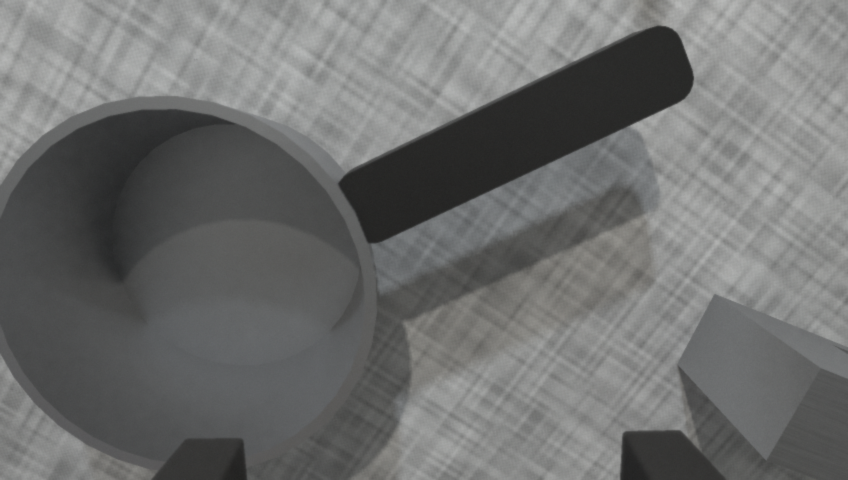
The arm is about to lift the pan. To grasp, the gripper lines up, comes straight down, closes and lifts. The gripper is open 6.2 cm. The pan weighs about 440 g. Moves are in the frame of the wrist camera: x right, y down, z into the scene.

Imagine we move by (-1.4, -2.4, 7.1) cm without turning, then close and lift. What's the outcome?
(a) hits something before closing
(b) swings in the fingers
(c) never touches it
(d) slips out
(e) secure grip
c

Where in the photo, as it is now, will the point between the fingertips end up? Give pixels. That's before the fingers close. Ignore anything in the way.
(377, 291)

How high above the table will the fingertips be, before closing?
7.0 cm
